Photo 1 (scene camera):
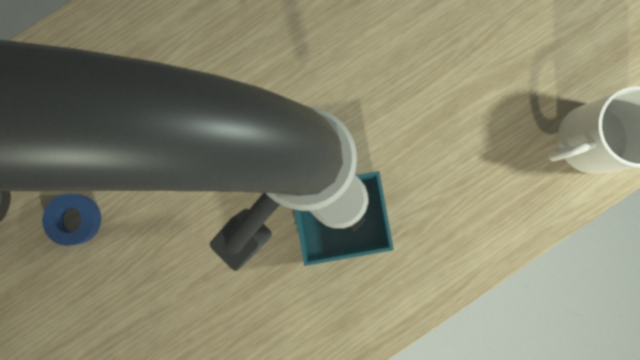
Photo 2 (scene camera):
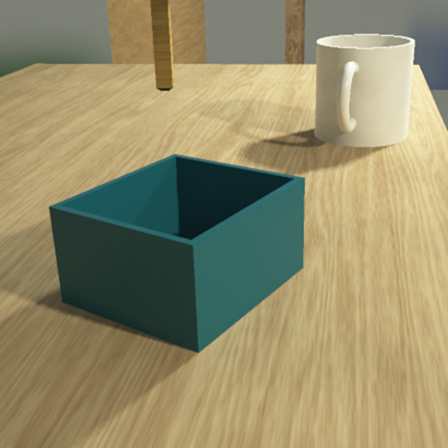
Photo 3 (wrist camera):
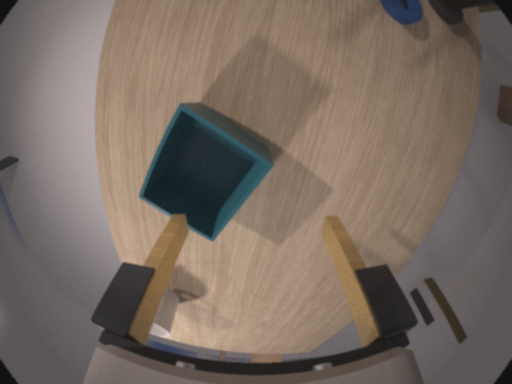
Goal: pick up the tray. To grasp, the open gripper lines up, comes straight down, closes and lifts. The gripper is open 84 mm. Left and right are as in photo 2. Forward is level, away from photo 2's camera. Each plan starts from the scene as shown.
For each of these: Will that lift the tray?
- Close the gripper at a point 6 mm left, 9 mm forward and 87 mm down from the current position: Yes
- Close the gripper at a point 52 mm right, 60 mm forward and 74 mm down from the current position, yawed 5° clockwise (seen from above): No
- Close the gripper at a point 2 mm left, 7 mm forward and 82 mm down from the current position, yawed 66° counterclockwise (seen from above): No
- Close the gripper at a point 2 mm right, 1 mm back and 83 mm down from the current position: Yes
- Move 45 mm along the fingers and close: No
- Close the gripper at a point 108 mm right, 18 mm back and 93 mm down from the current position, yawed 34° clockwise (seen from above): Yes
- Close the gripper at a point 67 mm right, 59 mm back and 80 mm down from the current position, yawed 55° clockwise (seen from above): Yes
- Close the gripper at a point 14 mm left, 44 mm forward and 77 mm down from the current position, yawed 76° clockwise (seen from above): No
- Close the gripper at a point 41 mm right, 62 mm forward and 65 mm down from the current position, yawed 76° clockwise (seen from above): Yes
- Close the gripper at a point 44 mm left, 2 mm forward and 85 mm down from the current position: No
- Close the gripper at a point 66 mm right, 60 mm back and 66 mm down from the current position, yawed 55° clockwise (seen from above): Yes
